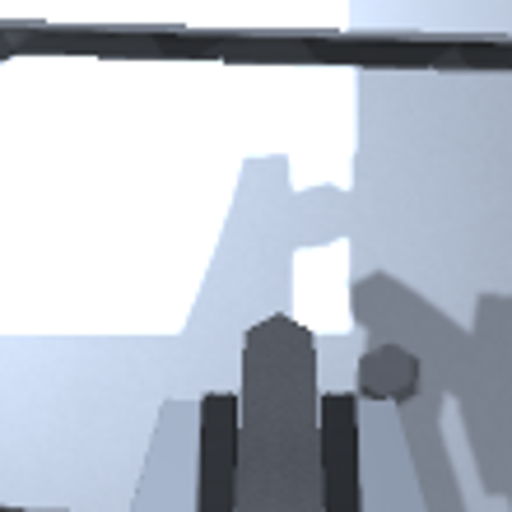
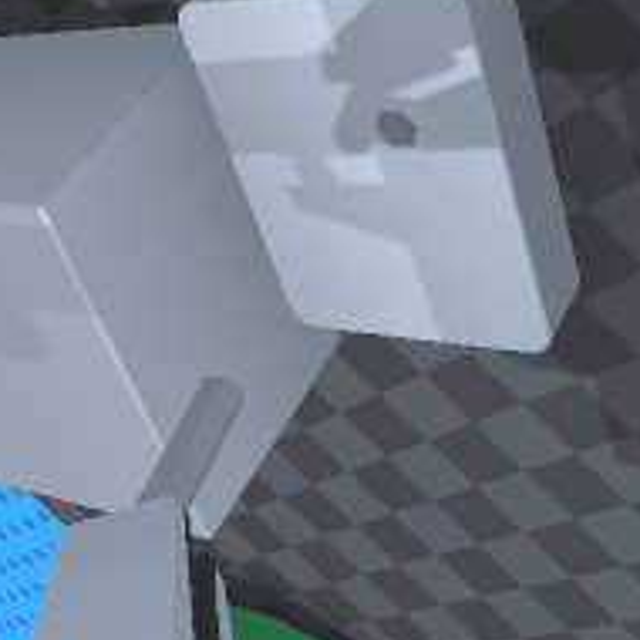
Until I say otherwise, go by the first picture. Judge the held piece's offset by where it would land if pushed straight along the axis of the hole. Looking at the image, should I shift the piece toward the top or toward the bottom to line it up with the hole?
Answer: Shift it toward the bottom of the image.
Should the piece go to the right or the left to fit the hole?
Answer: It should go to the right.
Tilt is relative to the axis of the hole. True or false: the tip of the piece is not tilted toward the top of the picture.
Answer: False
